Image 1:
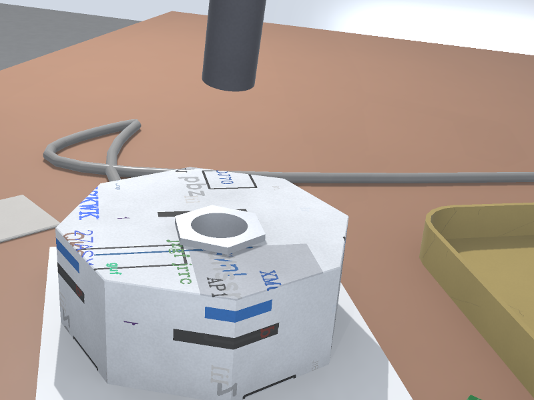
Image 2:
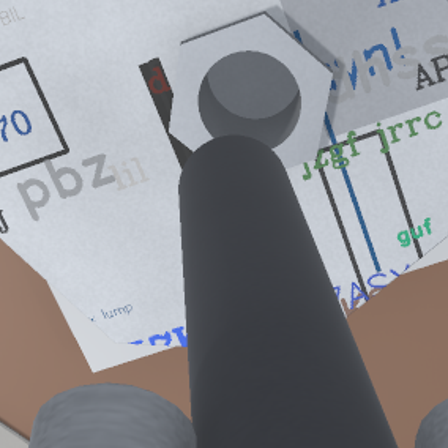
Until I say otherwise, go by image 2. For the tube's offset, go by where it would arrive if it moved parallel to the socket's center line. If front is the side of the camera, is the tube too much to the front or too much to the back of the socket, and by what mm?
Too much to the front, 0.8 mm.
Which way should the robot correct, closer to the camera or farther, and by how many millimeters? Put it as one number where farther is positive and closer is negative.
+0.8 mm
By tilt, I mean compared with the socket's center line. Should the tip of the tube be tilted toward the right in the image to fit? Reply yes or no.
yes
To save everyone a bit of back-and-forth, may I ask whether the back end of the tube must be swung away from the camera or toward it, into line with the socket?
Away
